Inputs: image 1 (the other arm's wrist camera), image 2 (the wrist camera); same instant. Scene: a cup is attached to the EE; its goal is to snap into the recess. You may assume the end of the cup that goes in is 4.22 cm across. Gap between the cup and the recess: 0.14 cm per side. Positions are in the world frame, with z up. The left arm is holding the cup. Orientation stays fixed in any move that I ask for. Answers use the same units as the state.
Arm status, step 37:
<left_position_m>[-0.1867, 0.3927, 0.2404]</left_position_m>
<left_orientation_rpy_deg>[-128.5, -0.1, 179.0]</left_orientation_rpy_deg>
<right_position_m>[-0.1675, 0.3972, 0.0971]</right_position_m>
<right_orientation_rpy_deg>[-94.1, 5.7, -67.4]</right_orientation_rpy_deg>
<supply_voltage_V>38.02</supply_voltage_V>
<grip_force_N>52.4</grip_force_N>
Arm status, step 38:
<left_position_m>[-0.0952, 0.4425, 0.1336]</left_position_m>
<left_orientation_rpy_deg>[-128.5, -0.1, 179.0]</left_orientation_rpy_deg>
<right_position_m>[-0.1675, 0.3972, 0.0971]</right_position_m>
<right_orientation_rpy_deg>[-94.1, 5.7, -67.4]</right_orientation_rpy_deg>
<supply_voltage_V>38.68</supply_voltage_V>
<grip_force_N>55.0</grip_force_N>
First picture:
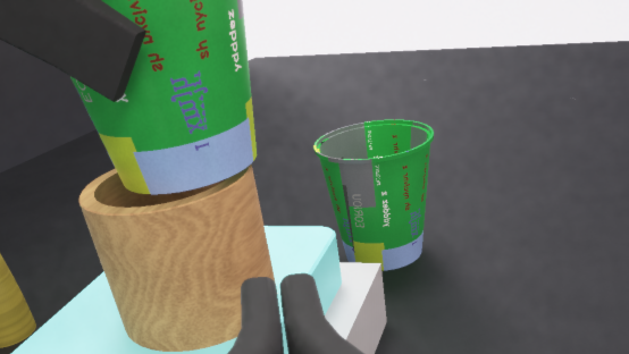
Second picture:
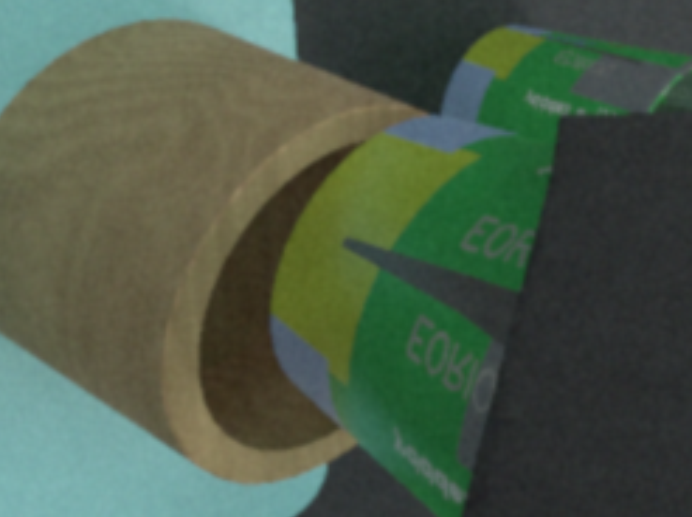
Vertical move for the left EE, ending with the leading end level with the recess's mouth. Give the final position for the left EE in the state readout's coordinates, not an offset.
[-0.0952, 0.4425, 0.1310]

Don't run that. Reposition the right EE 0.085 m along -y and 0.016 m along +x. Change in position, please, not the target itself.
[0.0160, -0.0850, 0.0000]

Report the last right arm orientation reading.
[-94.1, 5.7, -67.4]
